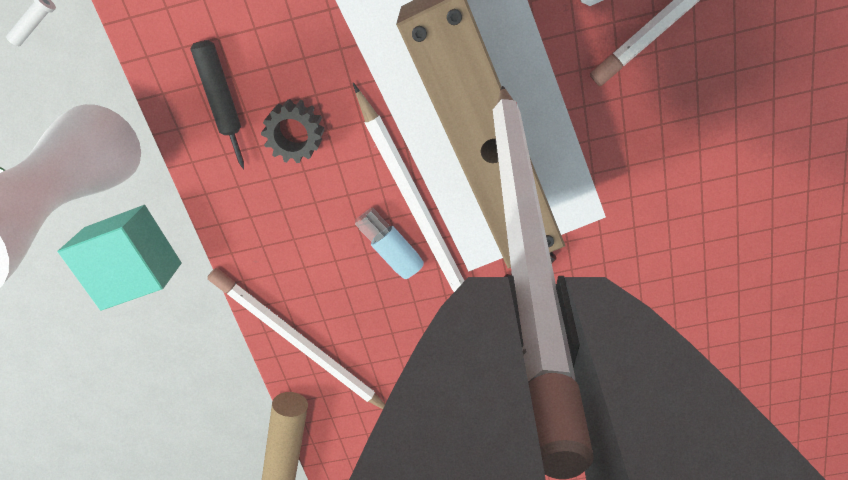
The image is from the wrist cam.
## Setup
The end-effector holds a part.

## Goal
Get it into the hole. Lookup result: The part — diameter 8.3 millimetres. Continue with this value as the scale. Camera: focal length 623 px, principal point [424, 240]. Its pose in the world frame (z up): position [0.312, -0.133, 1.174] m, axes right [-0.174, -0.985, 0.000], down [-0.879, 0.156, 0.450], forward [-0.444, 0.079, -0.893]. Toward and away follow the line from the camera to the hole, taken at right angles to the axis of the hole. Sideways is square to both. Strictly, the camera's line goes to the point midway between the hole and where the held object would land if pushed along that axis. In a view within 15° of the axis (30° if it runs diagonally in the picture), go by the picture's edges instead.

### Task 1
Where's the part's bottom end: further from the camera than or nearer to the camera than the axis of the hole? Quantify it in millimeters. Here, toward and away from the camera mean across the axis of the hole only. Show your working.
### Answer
Leading end at [502, 87], hole at [493, 151]
Gap along the axis ≈ 1.3 mm
Pushed straight in, it lands at [502, 86]
Its miss has a component of 56.8 px nearer to the camera
Scale that way ≈ 2.89 px/mm
Offset = 56.8 / 2.89 = 19.7 mm
So: Nearer, 19.7 mm
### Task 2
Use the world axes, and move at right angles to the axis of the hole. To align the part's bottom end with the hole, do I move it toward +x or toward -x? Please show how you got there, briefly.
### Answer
Move to the right ≈ -10.3 mm, along [0.23, -0.97, 0.00]
Move further from the camera ≈ 19.6 mm, along [-0.97, -0.23, 0.00]
x: -10.3 × 0.23 + 19.6 × -0.97 = -21.4 mm
So: -x
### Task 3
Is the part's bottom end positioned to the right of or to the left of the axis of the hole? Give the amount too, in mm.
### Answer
Right, 10.3 mm
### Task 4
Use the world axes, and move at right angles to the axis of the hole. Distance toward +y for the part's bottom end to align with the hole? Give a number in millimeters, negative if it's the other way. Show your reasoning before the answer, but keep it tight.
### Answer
Move to the right ≈ -10.3 mm, along [0.23, -0.97, 0.00]
Move further from the camera ≈ 19.6 mm, along [-0.97, -0.23, 0.00]
y: -10.3 × -0.97 + 19.6 × -0.23 = 5.5 mm
So: 5.5
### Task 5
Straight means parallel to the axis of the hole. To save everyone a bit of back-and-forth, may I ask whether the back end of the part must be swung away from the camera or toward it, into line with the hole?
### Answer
Toward
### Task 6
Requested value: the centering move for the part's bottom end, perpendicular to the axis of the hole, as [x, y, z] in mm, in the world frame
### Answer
[-21.5, 5.6, 0.0]
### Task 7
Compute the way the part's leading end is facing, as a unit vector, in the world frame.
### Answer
[0.13, -0.07, -0.99]
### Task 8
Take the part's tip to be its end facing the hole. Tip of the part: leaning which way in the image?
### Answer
Right
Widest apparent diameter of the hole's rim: 26 px
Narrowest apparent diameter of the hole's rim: 24 px
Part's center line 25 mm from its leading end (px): [507, 118]
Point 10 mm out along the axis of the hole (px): [496, 160]
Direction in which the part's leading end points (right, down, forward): [0.04, -0.57, 0.82]
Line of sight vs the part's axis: 21°
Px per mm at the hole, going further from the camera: 2.8
